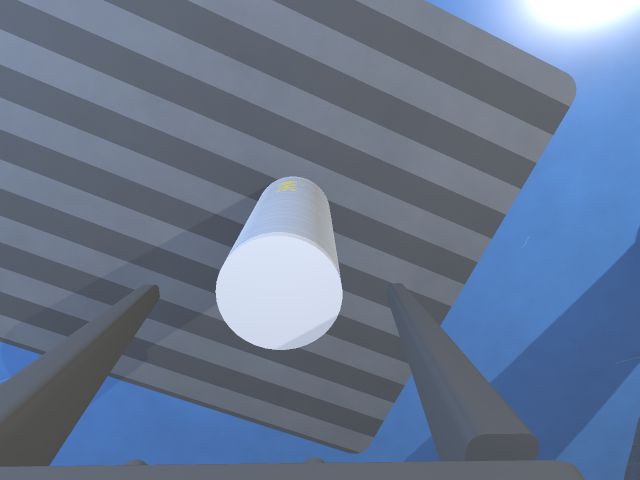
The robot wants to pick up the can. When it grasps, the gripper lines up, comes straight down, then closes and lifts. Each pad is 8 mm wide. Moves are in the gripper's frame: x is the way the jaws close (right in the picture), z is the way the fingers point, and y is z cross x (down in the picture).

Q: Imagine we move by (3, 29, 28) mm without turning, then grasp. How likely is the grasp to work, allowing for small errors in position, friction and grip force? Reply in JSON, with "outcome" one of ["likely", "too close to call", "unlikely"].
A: {"outcome": "unlikely"}

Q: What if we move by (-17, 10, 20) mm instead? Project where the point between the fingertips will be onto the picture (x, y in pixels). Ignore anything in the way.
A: (242, 290)

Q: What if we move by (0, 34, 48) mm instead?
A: (283, 308)

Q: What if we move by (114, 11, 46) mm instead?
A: (490, 270)

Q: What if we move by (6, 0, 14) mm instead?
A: (288, 277)
